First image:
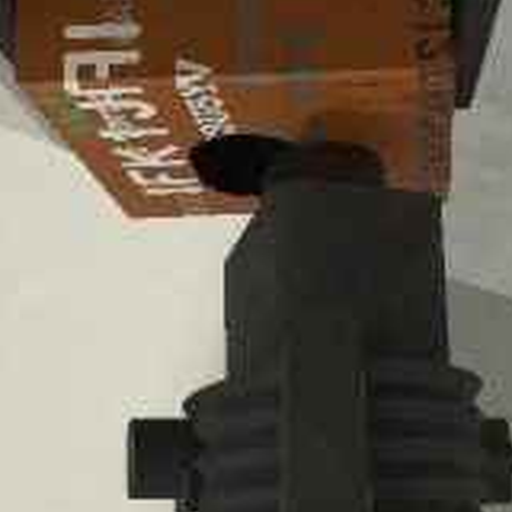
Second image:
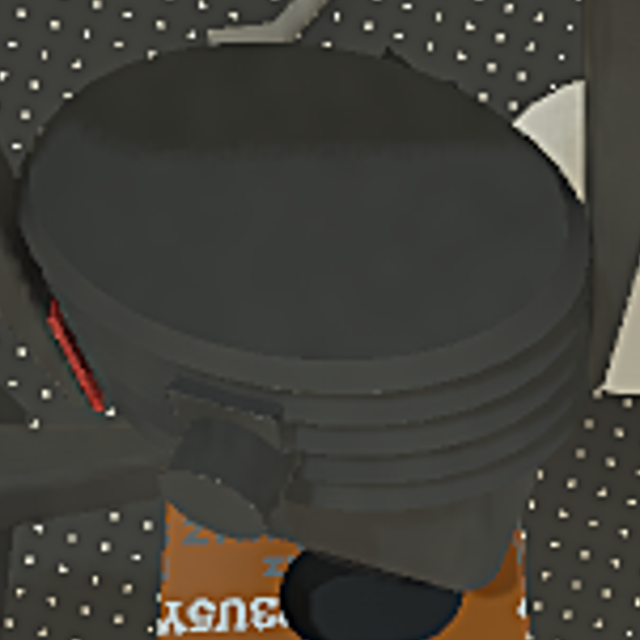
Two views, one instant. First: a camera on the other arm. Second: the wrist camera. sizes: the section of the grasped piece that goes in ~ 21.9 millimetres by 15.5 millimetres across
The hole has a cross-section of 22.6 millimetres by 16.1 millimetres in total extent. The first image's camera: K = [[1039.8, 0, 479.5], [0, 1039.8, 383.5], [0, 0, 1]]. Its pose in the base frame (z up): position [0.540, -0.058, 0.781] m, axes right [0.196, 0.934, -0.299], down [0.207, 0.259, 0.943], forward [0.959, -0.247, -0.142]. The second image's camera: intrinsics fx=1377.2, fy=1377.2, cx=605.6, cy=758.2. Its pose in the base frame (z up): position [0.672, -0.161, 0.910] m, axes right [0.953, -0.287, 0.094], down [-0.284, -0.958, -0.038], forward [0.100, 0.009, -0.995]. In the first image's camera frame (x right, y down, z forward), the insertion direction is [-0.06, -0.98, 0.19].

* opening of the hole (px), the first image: [253, 168]
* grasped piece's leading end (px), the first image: [322, 171]
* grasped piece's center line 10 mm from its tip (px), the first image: [325, 239]
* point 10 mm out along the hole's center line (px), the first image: [254, 236]
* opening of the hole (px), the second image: [371, 590]
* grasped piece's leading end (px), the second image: [377, 520]
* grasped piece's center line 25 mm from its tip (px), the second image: [346, 392]
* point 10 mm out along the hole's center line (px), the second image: [359, 546]
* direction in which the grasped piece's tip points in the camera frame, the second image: [-0.02, 0.39, 0.92]
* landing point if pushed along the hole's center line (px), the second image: [378, 523]
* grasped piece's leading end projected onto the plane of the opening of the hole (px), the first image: [322, 167]
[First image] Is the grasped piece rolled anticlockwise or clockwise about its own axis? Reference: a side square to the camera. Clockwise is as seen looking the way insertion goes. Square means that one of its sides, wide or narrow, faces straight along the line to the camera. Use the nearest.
clockwise
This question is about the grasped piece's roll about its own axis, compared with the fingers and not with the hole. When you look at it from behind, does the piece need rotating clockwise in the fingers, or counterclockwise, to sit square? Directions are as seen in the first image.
counterclockwise
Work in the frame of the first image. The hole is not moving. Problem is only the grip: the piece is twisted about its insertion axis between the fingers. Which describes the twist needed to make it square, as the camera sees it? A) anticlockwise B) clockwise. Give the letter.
A
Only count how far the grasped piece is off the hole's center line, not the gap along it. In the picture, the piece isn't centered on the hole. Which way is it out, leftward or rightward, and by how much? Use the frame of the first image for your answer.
Rightward, 10 mm
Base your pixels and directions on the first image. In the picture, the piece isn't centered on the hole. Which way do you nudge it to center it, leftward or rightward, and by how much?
Leftward, 10 mm
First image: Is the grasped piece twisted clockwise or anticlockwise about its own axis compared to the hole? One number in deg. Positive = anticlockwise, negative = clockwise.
-22
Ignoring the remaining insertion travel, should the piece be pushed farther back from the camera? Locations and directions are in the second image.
No.
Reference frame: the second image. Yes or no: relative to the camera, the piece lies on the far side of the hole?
Yes
